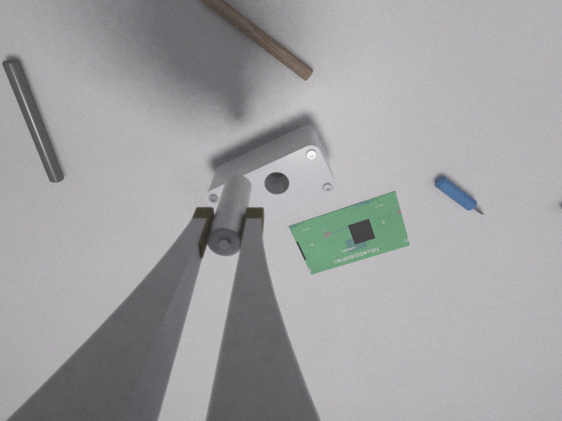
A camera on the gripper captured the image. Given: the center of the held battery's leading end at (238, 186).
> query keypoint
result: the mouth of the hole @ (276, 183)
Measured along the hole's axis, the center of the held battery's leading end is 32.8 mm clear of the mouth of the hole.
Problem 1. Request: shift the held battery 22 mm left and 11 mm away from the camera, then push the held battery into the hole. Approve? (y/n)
No. That move goes the wrong way. Shift the held battery 22 mm right and 11 mm away from the camera. Then push it straight in.
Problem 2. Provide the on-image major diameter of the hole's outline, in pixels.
25
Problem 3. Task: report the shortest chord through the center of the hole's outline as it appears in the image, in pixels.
22
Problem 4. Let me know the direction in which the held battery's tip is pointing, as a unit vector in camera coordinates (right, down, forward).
[0.01, -0.51, 0.86]
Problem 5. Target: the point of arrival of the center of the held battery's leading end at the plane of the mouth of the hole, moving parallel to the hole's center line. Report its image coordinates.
(244, 161)
